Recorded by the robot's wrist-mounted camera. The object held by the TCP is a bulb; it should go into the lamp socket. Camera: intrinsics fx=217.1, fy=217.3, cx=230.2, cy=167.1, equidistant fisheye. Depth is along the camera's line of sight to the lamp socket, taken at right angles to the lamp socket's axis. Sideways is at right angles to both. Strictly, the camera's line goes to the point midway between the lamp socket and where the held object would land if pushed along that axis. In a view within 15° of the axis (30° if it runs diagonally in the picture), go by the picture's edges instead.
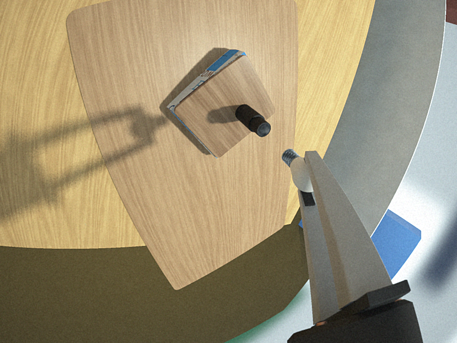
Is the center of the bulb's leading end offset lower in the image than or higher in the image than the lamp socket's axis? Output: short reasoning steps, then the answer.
Leading end at (287, 154), lamp socket at (264, 129)
Gap along the axis ≈ 45.6 mm
Pushed straight in, it lands at (261, 131)
Its miss has a component of 2.8 px toward the bottom of the picture
Scale that way ≈ 0.94 px/mm
Offset = 2.8 / 0.94 = 3.0 mm
=> Lower
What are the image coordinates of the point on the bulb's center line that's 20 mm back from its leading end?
(300, 167)
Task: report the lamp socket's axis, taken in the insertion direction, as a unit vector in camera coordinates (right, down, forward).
[-0.41, -0.57, 0.71]
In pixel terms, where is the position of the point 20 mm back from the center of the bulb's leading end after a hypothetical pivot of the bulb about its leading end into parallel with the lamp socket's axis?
(300, 166)
